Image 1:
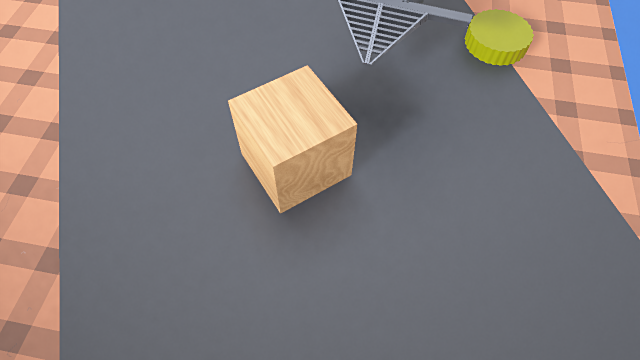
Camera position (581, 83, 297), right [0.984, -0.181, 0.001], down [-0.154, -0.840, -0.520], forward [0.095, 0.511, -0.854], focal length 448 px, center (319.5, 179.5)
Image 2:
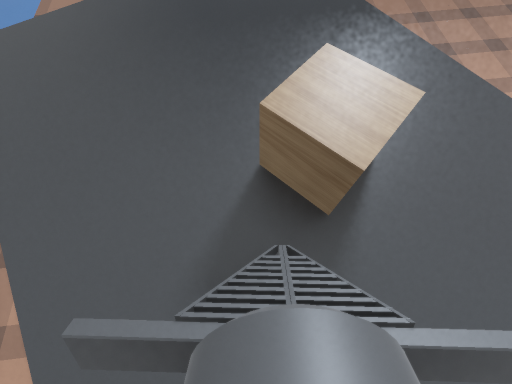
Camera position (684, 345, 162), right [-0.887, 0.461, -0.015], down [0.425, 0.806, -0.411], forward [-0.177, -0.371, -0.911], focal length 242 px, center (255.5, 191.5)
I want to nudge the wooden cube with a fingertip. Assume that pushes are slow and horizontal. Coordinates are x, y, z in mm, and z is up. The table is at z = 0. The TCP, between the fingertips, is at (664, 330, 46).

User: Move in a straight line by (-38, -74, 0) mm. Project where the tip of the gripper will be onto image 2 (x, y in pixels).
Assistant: (275, 112)

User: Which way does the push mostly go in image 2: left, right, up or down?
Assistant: up

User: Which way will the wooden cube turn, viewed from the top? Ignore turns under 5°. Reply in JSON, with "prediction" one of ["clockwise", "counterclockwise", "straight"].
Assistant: {"prediction": "clockwise"}
